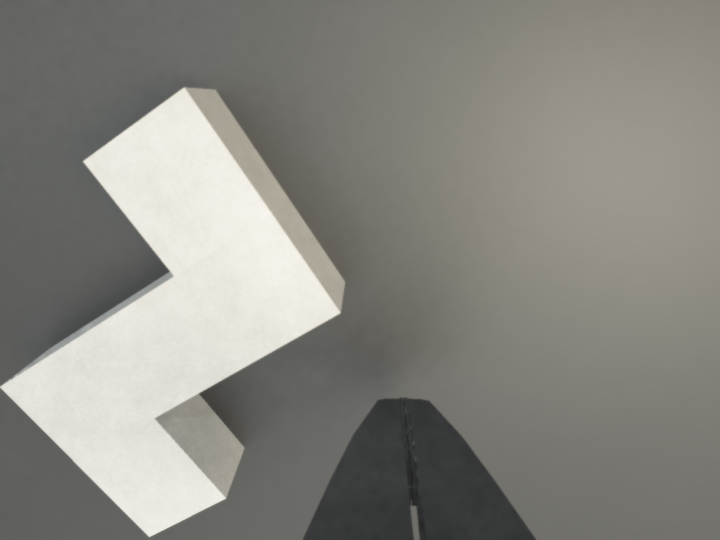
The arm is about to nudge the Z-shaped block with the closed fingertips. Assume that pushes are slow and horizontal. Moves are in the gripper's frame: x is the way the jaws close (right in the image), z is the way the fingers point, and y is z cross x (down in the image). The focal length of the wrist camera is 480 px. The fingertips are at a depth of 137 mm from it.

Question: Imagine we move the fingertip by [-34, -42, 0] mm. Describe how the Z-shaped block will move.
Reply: It slides, and turns counterclockwise by about 20° (seen from above).

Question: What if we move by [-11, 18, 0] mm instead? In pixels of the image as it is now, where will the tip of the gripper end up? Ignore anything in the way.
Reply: [364, 456]

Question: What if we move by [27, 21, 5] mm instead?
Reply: [486, 453]
